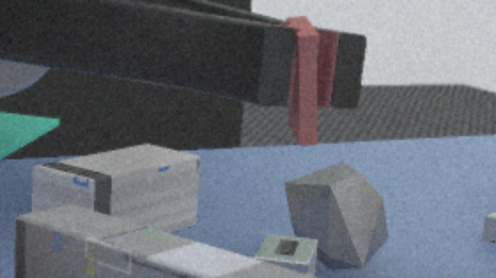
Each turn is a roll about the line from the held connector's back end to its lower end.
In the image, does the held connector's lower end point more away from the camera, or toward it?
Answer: Away
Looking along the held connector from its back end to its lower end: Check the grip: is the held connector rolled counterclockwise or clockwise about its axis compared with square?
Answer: Clockwise
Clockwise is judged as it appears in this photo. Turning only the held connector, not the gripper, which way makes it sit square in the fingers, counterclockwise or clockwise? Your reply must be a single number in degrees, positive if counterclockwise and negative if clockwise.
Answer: +29
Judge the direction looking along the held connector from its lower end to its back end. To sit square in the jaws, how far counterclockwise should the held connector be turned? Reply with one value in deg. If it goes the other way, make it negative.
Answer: -29
